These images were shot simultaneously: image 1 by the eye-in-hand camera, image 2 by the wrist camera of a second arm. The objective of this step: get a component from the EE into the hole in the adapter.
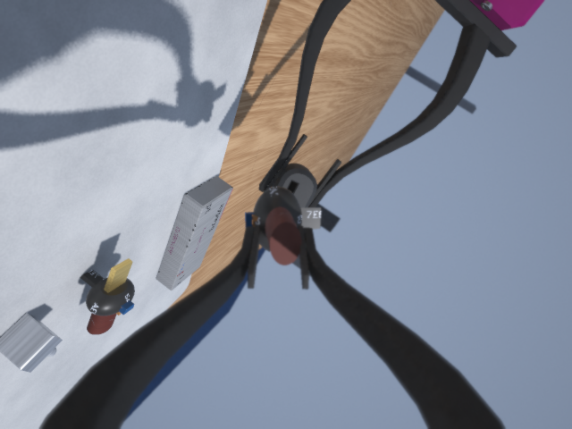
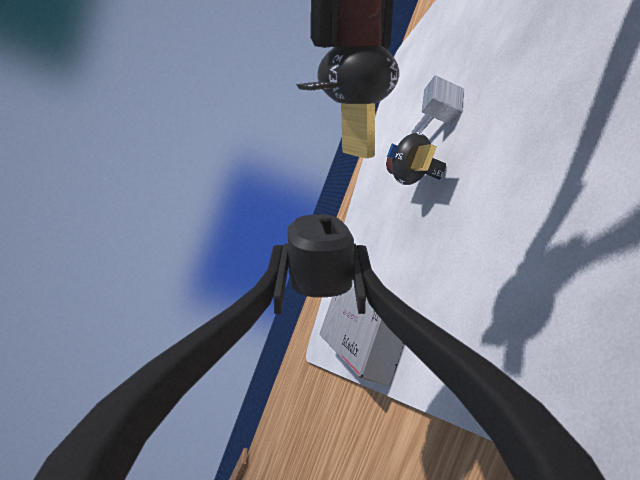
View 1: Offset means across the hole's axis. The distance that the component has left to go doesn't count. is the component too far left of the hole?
yes
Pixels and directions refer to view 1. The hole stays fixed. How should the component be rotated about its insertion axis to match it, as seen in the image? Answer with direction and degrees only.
clockwise 26 degrees
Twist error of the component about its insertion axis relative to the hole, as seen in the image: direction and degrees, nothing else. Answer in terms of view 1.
counterclockwise 26°
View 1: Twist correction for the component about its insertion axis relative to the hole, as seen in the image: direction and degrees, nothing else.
clockwise 26°
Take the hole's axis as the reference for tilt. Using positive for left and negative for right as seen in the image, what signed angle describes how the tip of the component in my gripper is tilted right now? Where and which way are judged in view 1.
3°
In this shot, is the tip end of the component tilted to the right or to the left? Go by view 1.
It's tilted to the left.
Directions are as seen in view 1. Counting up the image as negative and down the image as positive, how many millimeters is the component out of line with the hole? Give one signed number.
-0.7 mm
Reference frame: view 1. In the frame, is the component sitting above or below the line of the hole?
Above
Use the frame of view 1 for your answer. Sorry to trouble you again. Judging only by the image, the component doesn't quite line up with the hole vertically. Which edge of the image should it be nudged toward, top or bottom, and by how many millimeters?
Bottom, 0.7 mm
